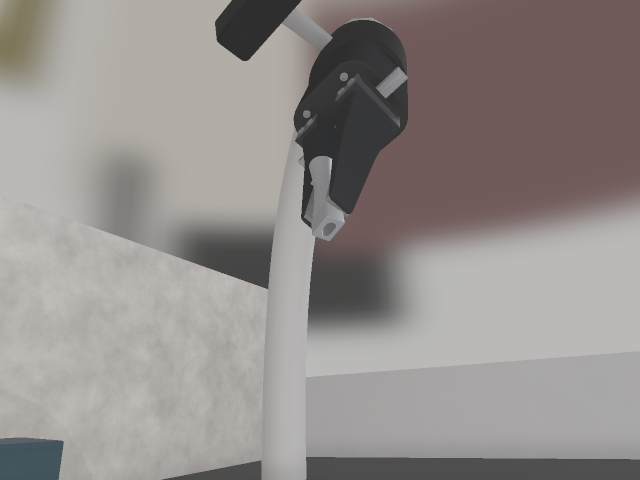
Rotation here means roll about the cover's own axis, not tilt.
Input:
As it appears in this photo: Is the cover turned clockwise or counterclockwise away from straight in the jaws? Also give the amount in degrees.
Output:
12° counterclockwise
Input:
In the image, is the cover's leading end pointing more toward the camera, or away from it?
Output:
toward
